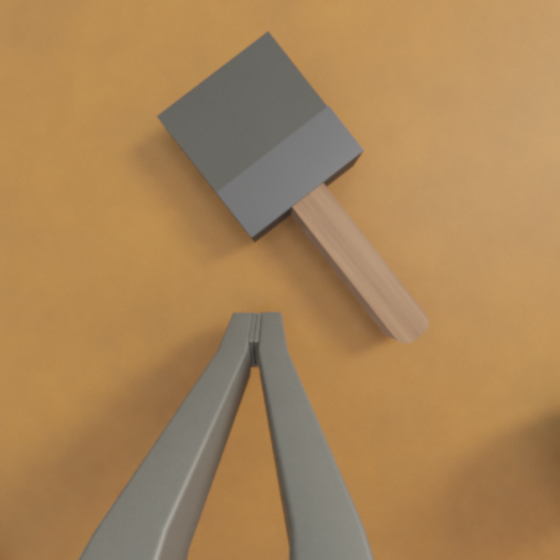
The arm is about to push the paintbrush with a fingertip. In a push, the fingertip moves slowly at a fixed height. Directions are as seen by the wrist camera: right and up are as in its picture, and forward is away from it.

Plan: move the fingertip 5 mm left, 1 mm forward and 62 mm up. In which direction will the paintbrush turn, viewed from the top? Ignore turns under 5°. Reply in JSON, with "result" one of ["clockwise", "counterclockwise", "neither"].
{"result": "clockwise"}

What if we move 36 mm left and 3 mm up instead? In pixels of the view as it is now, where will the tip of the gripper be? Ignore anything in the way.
[182, 319]

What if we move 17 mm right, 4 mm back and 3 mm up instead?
[293, 321]
